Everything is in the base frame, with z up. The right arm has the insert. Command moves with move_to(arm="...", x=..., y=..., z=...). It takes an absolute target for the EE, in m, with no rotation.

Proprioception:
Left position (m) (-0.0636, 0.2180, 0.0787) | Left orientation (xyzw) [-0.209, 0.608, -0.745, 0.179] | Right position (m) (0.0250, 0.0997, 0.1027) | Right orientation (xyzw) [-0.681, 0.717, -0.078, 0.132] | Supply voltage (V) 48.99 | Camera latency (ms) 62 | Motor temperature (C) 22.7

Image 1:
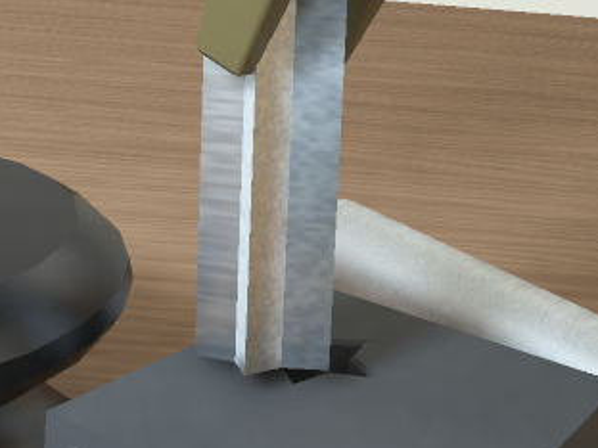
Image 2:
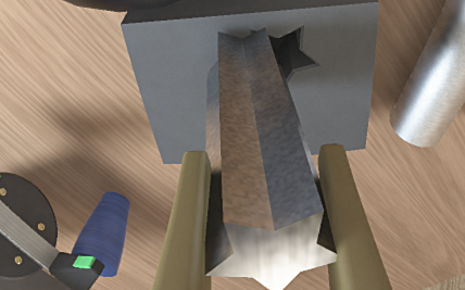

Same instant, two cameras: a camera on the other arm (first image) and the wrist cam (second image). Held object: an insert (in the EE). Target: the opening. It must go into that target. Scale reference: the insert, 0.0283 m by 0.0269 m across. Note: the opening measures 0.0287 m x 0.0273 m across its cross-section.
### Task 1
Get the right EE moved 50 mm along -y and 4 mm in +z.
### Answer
move_to(arm="right", x=0.0250, y=0.0497, z=0.1067)
